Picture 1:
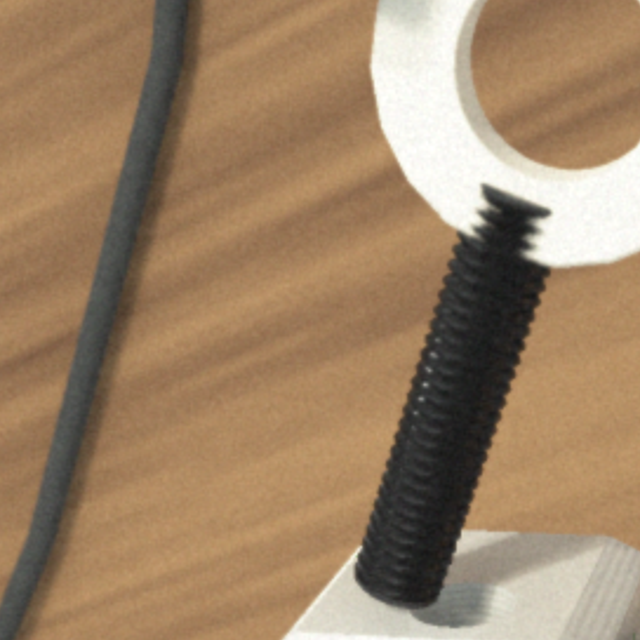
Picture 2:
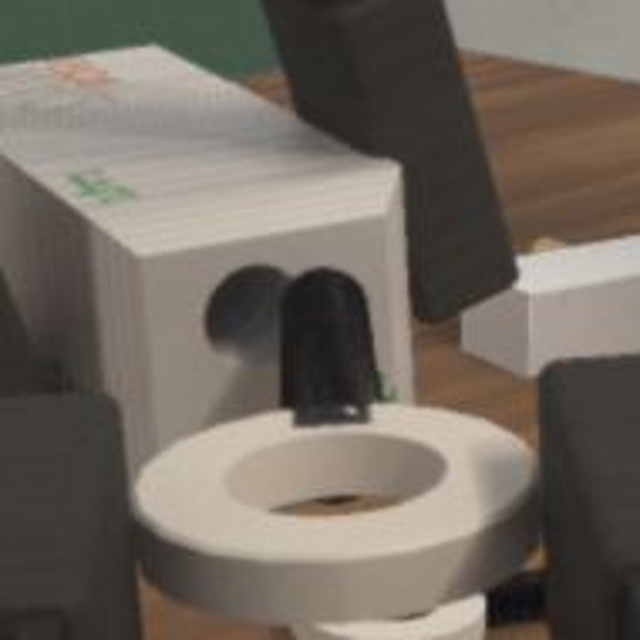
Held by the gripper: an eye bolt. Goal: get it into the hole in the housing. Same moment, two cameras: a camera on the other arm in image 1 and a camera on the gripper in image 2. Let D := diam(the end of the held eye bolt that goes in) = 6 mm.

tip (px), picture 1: (396, 585)
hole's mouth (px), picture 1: (462, 604)
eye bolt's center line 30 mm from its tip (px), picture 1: (540, 141)
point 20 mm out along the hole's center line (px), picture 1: (439, 298)
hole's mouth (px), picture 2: (254, 316)
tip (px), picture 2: (323, 308)
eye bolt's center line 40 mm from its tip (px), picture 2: (340, 550)
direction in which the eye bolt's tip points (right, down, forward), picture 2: [-0.07, -0.30, 0.95]
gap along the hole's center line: 1.2 mm
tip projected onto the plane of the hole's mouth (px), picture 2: (317, 303)
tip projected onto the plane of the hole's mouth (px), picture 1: (397, 601)
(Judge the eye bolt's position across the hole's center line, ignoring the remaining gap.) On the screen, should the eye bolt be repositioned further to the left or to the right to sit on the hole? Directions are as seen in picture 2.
It should be repositioned further to the left.
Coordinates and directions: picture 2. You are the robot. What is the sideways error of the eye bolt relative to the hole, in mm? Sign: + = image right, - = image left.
+4.4 mm
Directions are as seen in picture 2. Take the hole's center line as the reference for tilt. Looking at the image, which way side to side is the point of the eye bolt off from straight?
Right
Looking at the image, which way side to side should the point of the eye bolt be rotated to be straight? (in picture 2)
Left
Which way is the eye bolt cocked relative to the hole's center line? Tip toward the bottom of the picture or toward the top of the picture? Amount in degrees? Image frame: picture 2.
up, 1 degree
